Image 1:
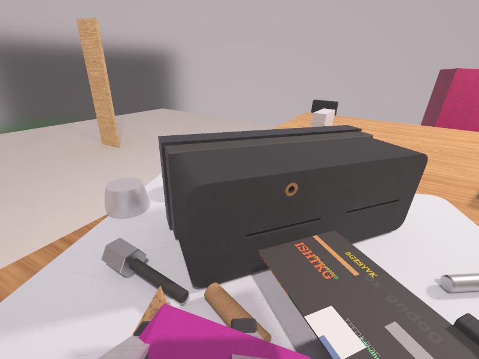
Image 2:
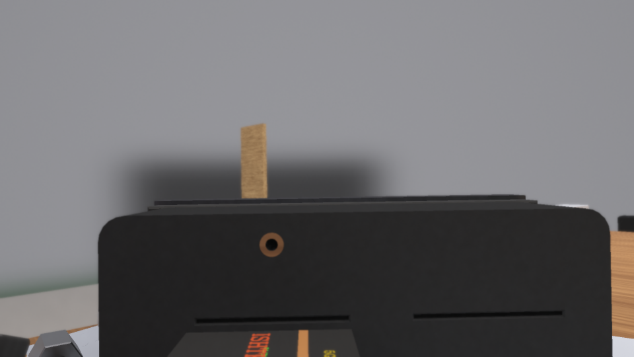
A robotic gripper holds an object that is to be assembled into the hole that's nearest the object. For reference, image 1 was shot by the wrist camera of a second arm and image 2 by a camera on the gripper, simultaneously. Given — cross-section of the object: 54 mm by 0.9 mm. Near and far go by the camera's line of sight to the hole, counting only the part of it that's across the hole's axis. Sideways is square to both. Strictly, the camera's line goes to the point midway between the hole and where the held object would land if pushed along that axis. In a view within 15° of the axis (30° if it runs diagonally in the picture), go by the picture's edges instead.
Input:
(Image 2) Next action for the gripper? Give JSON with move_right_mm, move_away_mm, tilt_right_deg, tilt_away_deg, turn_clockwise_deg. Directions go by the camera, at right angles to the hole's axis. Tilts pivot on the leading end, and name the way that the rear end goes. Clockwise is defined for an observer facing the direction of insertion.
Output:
{"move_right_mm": 0.2, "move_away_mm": 0.3, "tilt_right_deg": 0, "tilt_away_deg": 0, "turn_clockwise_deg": 0}
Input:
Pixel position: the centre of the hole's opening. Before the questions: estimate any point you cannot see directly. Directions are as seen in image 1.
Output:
(286, 227)
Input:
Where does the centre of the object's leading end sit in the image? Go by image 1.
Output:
(298, 240)
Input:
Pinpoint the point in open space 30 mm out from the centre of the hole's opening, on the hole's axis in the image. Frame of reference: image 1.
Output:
(316, 258)
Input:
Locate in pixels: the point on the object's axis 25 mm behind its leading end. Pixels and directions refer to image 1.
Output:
(327, 270)
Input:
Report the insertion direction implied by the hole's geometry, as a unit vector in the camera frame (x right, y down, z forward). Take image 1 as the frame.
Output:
[-0.39, -0.41, 0.82]
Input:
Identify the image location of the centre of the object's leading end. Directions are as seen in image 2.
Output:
(269, 332)
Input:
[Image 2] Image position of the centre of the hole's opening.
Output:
(272, 320)
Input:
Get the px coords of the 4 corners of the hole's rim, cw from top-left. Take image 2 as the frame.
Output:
(198, 319), (346, 316), (346, 320), (198, 324)
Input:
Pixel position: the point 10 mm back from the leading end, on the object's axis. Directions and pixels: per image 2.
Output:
(266, 342)
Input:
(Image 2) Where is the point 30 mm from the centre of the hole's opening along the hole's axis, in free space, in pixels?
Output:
(265, 351)
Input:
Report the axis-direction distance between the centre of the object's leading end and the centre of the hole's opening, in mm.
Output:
13.8 mm
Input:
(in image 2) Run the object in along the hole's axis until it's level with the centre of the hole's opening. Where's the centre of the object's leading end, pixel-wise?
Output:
(272, 319)
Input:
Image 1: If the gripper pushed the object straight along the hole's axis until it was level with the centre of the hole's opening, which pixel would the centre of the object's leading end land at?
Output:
(285, 227)
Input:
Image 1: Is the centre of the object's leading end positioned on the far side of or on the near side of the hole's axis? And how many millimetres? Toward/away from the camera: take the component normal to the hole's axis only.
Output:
Near side, 0.3 mm
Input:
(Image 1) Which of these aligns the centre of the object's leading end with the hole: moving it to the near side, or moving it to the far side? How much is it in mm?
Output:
Far side, 0.3 mm
